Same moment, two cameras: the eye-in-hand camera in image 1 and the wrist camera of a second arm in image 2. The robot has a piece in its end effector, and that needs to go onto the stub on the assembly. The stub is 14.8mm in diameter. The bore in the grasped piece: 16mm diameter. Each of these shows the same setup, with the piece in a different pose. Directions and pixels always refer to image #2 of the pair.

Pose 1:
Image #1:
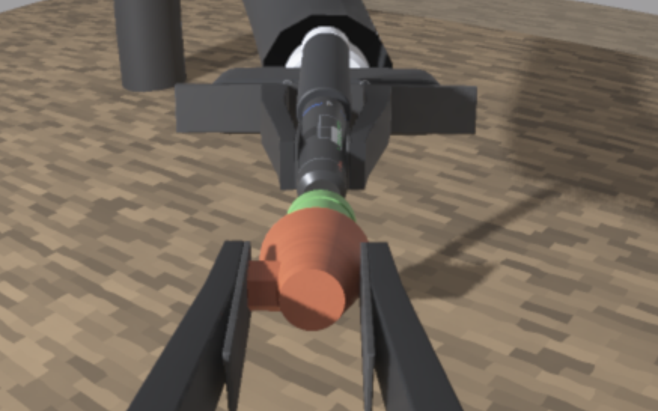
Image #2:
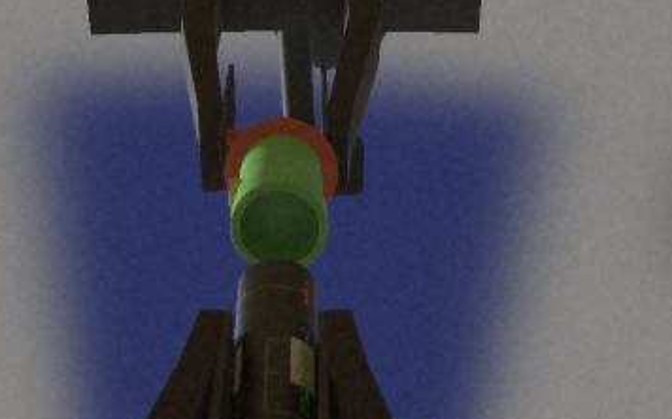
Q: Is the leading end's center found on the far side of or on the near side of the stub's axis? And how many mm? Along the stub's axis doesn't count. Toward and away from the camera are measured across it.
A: near side, 0.4 mm

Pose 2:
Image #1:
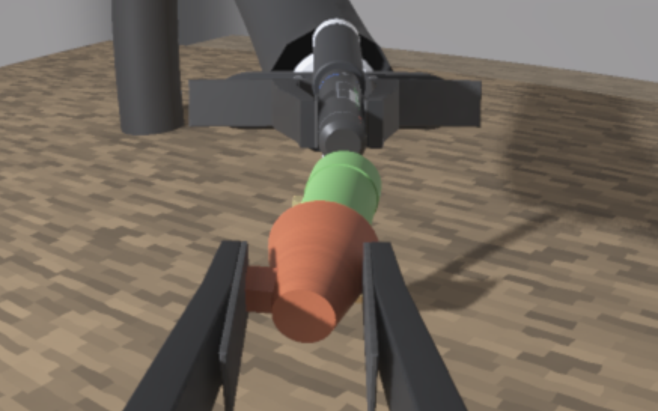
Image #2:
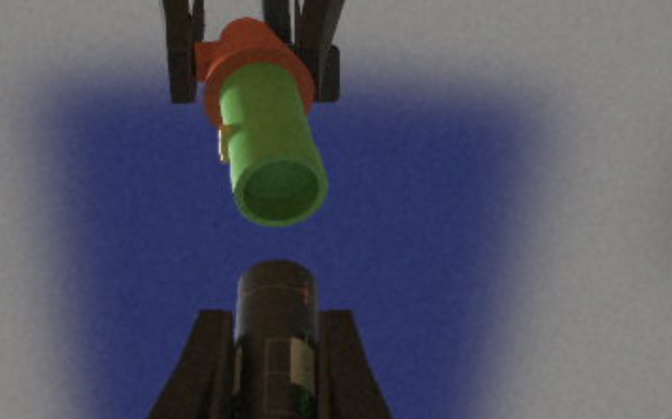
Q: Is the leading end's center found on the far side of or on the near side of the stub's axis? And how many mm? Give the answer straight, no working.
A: near side, 0.1 mm

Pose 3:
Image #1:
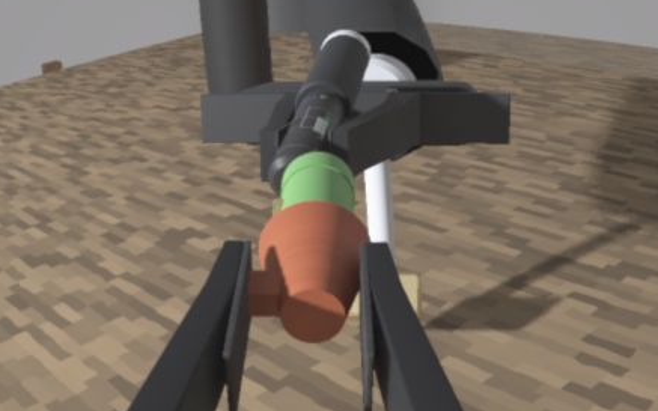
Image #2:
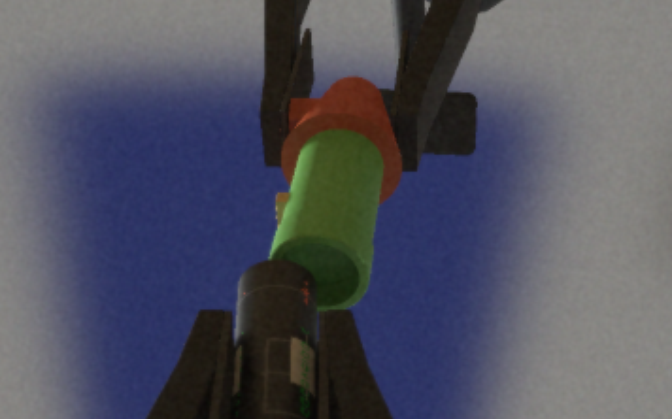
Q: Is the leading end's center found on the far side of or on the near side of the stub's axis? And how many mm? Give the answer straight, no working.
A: 0.0 mm

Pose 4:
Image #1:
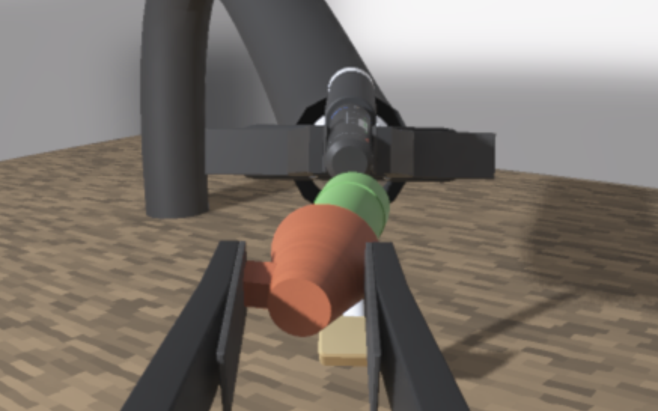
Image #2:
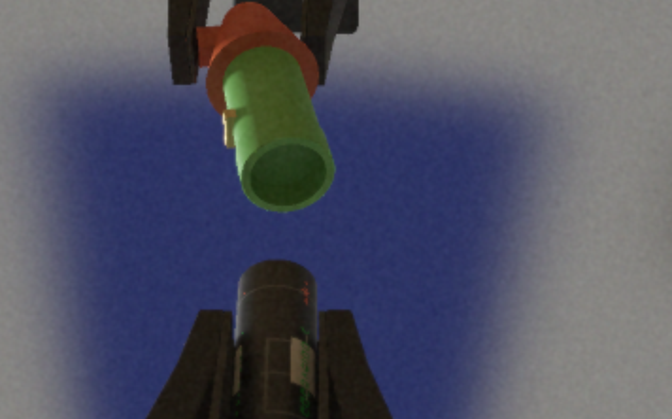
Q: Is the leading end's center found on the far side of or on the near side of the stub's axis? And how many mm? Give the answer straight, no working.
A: near side, 4.6 mm
